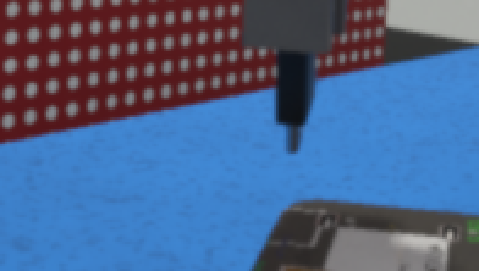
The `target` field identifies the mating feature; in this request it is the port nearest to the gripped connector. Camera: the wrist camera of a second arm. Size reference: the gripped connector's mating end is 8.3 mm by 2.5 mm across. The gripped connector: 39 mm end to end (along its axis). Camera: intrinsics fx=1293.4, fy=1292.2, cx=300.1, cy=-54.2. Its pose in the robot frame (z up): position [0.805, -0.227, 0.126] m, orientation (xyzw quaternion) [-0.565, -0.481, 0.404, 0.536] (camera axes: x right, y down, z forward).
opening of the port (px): (327, 220)
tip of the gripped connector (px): (294, 143)
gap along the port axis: 14.5 mm
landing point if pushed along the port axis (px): (289, 219)
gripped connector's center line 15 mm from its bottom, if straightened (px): (299, 64)
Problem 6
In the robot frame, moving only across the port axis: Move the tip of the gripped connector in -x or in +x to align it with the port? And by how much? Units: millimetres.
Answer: +x, 0.4 mm
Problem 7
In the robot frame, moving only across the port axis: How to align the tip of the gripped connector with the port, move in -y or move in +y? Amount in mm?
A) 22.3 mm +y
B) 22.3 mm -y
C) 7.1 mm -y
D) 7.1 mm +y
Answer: D
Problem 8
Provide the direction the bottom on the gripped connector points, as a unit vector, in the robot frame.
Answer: [-0.23, 0.08, -0.97]
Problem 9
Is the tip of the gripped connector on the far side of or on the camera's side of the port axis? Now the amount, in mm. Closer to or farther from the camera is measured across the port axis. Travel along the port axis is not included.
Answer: camera's side, 1.3 mm
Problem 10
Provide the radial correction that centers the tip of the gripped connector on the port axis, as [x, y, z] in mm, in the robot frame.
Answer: [0.4, 7.1, 0.0]
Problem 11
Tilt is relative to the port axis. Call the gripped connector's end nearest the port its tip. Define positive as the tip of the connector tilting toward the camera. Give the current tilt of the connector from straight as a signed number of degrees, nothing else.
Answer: -14.1
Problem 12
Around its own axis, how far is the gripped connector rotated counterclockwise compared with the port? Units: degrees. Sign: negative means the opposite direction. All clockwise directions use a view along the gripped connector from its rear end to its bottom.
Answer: 0.0
